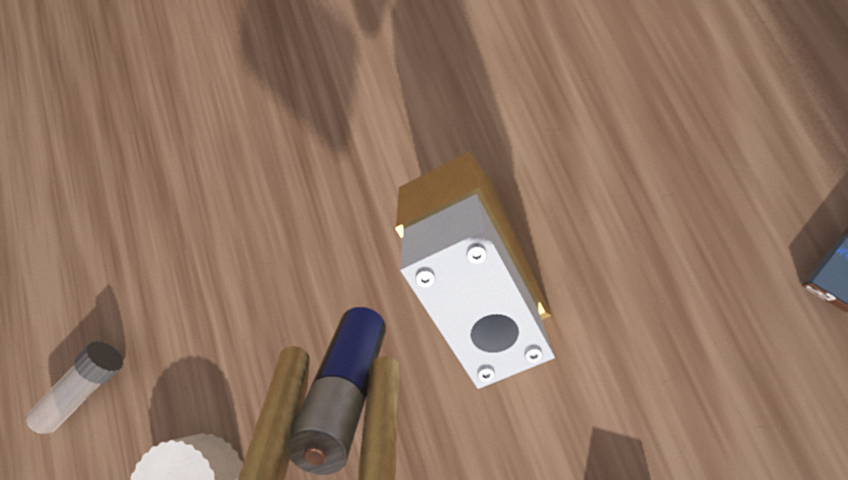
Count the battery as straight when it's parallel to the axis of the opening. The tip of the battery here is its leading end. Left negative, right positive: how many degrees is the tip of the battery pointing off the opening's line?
7°

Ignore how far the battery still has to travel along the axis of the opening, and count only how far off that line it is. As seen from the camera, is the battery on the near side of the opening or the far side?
near

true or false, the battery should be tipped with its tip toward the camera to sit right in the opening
true

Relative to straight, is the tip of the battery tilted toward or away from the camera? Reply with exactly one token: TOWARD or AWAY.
AWAY

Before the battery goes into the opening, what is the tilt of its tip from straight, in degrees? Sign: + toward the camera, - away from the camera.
-3°

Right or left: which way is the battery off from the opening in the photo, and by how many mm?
Left, 41.2 mm
